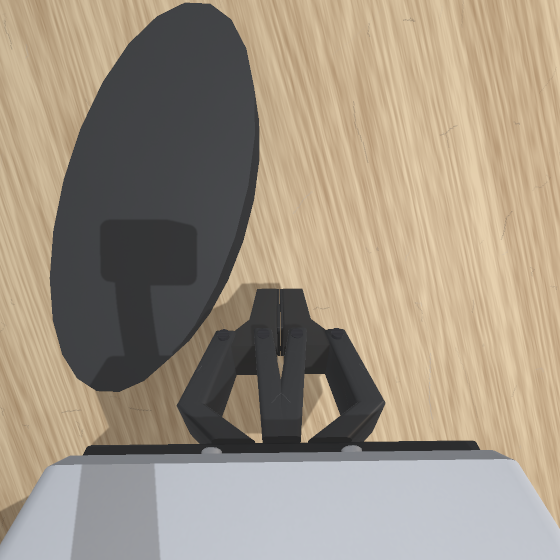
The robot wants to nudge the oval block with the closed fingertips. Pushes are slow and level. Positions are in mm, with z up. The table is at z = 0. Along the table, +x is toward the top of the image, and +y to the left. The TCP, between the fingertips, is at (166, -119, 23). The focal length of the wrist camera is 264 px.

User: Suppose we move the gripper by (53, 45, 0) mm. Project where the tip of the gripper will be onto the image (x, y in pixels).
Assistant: (184, 193)

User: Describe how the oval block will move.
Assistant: It slides, and turns counterclockwise by about 15° (seen from above).

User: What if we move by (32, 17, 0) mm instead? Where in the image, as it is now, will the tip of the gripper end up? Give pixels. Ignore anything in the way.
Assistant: (245, 237)
